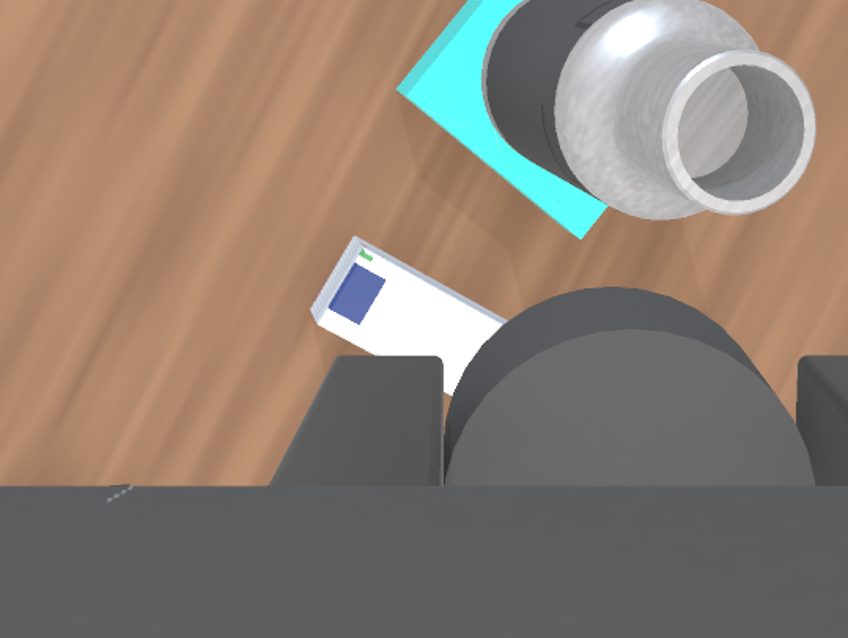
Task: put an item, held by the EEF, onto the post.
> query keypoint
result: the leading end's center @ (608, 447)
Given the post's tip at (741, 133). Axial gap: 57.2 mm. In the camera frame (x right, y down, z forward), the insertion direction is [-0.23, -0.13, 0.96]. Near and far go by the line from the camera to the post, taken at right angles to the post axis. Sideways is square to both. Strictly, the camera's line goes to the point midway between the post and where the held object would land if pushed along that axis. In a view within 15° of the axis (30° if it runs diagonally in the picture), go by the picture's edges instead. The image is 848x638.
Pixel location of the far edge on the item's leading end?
(747, 530)
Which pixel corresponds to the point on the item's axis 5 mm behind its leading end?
(616, 471)
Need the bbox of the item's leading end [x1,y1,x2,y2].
[443, 286, 773, 604]
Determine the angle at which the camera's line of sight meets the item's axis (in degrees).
22
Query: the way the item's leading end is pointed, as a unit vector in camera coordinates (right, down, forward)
[0.00, -0.12, 0.99]
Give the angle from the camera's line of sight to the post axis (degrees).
27
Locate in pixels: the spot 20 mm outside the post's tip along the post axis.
(819, 158)
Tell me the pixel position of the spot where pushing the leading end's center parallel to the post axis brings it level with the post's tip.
(448, 275)
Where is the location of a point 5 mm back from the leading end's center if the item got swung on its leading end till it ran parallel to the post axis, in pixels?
(630, 471)
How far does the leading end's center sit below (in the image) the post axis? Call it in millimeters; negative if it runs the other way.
34.0
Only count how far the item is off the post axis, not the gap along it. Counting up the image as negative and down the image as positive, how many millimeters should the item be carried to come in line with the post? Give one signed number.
-34.0 mm
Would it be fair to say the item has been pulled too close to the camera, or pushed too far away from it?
pulled
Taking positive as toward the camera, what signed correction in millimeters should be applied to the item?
-25.0 mm
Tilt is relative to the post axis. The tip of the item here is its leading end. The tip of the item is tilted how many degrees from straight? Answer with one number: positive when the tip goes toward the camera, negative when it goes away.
-12°
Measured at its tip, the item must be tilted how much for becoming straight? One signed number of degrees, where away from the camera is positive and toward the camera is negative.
-12°
